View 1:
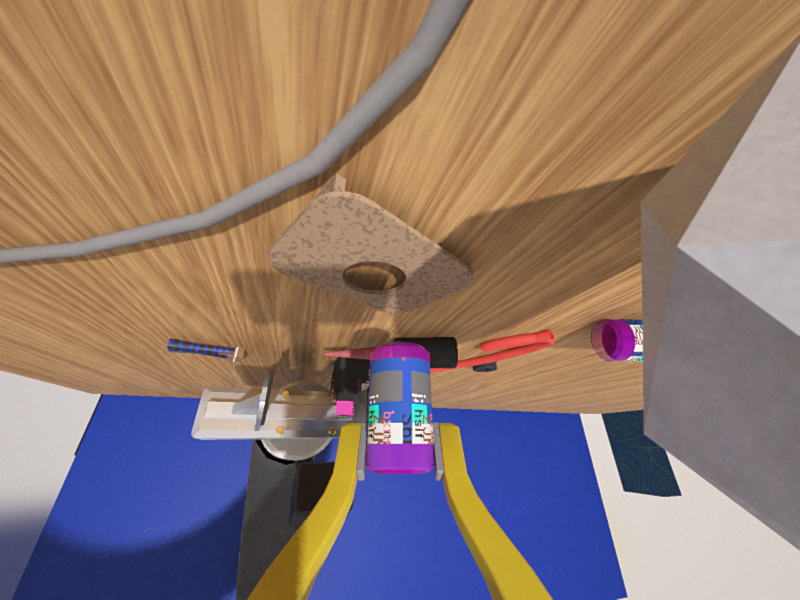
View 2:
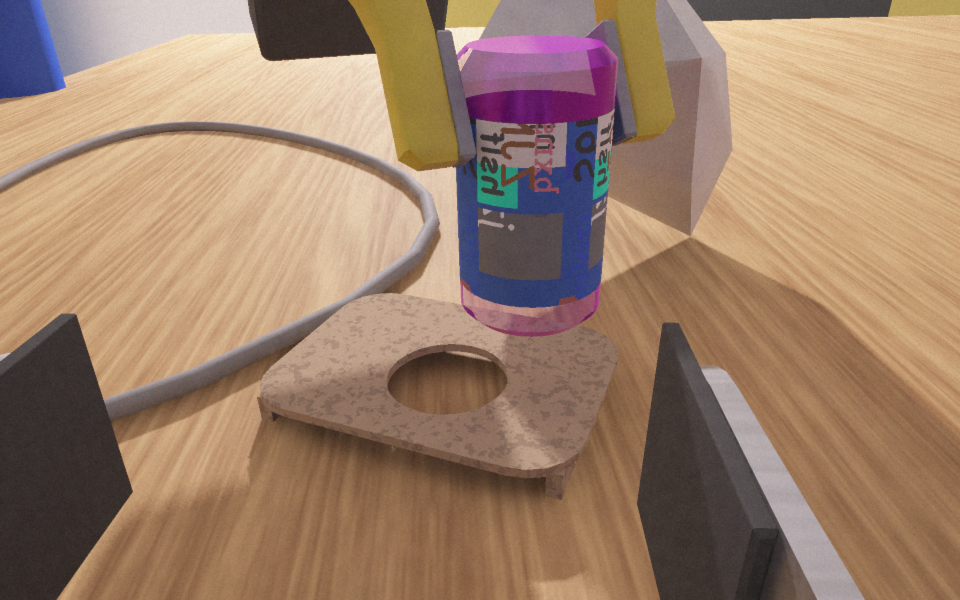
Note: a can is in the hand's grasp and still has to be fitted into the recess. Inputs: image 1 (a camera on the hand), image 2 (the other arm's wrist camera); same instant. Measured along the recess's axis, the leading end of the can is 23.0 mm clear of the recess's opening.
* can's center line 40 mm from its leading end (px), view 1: x=399, y=461
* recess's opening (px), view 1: x=374, y=279
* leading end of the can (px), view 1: x=399, y=349
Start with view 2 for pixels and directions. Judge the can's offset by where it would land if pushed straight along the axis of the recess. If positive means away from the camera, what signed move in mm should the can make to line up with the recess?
+12.5 mm
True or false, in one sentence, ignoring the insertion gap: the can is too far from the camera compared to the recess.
False, it is not too far from the camera.
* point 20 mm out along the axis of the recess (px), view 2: x=443, y=290
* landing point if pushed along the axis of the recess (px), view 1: x=399, y=299
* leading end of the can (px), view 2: x=529, y=307
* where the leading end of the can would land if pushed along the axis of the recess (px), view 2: x=527, y=412
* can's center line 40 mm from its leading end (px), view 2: x=534, y=65
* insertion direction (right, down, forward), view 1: [0.00, -0.89, 0.45]
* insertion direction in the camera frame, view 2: [0.02, 0.88, 0.47]
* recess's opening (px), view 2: x=447, y=376
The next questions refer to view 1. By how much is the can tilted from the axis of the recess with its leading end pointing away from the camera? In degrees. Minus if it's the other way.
0
